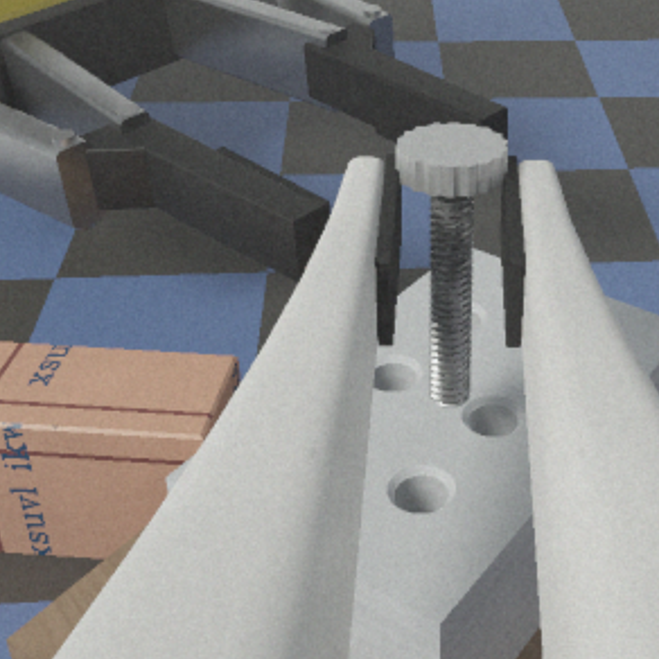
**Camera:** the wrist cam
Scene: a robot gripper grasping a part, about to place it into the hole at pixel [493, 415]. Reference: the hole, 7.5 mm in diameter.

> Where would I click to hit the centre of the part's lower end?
[449, 396]
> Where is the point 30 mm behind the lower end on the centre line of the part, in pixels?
[451, 209]
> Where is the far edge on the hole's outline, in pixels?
[493, 399]
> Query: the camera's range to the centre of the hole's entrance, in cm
17.3 cm
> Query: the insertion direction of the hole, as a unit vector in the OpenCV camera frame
[-0.04, 0.85, 0.52]
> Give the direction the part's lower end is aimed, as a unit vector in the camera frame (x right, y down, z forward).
[-0.03, 0.88, 0.47]
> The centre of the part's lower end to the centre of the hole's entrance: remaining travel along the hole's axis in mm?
6.2 mm
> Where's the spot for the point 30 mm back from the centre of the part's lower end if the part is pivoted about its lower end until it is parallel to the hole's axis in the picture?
[451, 216]
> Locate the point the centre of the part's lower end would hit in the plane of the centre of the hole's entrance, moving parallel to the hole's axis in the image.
[449, 429]
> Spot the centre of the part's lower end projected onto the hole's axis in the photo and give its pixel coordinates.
[494, 383]
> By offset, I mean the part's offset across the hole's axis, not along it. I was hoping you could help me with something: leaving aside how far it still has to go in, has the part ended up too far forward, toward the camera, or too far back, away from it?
forward
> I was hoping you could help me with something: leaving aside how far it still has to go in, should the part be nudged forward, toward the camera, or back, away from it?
back
